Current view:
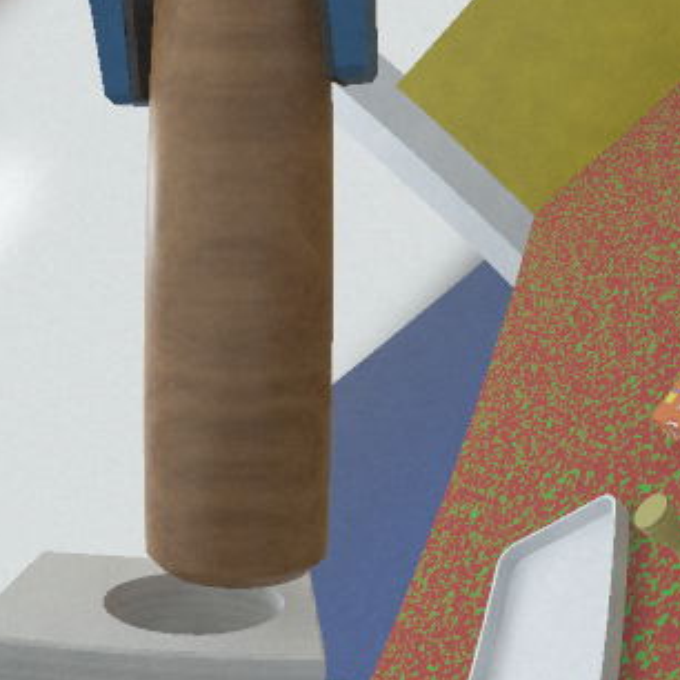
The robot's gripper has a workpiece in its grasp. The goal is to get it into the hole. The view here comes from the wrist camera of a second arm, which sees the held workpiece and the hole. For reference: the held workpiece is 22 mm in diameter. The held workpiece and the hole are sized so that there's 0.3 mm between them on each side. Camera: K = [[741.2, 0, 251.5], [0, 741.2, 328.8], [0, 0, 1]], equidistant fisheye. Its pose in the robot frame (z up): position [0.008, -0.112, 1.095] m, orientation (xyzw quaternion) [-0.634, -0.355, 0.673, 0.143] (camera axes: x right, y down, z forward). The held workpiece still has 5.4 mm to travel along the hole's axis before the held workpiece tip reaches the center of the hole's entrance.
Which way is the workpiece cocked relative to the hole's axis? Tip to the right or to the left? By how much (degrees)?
0°
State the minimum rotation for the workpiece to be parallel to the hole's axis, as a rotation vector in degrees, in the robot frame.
[0, -1, 1]
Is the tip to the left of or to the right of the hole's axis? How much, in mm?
5 mm right
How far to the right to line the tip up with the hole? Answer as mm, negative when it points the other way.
-5
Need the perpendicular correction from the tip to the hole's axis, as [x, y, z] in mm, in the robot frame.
[-0.3, -3.7, 4.0]
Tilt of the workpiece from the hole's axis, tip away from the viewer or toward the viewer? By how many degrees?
1° away
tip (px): (236, 563)
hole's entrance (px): (193, 600)
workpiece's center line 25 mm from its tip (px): (238, 357)
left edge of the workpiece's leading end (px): (162, 562)
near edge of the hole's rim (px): (190, 635)
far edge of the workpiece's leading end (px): (234, 542)
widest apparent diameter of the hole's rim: 180 px
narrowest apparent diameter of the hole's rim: 63 px
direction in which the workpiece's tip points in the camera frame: [-0.01, 1.00, 0.01]
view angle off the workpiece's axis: 72°
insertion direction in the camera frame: [-0.01, 1.00, -0.01]
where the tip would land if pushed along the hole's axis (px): (236, 604)
